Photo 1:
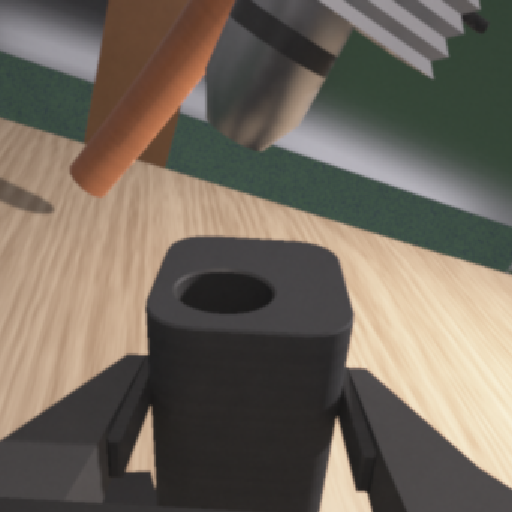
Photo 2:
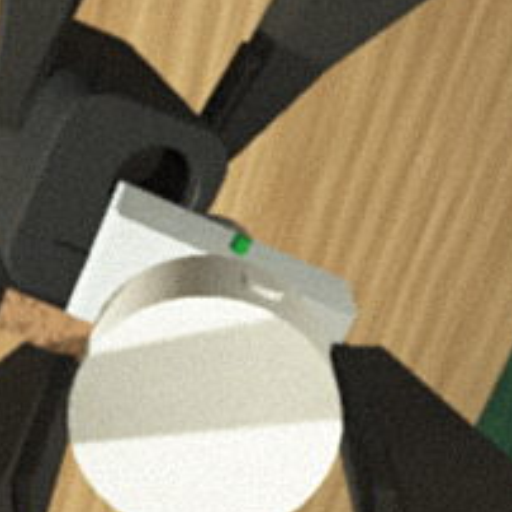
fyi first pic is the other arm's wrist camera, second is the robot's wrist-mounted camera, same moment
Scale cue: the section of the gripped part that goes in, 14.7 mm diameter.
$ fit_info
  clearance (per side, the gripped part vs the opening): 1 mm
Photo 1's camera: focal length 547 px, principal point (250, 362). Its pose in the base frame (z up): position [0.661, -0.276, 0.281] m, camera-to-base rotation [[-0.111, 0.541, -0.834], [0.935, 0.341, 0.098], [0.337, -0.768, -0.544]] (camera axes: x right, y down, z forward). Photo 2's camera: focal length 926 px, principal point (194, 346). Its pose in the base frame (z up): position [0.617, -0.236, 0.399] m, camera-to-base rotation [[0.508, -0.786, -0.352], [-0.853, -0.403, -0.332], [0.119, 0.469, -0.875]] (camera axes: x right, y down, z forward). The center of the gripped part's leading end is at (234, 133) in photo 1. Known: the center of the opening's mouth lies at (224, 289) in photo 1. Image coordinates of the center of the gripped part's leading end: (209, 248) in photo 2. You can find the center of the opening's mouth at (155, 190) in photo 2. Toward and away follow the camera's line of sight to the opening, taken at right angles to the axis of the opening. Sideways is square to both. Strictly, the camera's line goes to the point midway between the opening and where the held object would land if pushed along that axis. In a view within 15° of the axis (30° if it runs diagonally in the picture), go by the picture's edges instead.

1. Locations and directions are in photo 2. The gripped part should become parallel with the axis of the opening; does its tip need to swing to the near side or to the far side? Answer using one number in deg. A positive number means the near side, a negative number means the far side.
+23

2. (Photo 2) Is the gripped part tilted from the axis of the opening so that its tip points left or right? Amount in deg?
Right, 12°

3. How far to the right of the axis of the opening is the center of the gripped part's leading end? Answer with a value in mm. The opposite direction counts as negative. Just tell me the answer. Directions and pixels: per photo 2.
+1.5

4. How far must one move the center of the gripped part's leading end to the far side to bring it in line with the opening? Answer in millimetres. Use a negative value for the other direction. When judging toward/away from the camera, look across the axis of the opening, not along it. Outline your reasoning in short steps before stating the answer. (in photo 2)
Photo 2: tip at (209, 248), opening at (155, 190)
Photo 1: tip at (234, 133), opening at (224, 289)
Let g be the gap along the axis, d the offset away from photo 2's camera, and s the offset to the right in photo 2
s ≈ 1.5 mm
In photo 2 it looks 12.4 mm out along the axis: 0.54 g + 0.84 d - 0.01 s = 12.4
In photo 1 it looks 22.2 mm out along the axis: 0.9 g + 0.24 d - 0.36 s = 22.2
Solving: g = 25.7 mm, d = -1.8 mm
Answer: +1.8
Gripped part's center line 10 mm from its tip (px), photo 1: (269, 63)
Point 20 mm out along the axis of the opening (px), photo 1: (228, 170)
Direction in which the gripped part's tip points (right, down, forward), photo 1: [-0.48, 0.71, 0.51]
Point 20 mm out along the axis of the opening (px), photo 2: (195, 244)
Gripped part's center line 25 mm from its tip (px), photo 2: (207, 308)
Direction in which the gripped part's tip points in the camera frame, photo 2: [0.03, -0.41, 0.91]
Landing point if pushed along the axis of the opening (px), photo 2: (156, 178)
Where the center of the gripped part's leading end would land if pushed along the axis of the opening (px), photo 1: (229, 295)

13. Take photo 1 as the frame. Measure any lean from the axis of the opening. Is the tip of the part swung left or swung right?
It's swung left.

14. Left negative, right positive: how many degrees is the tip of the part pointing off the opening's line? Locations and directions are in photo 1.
-26°
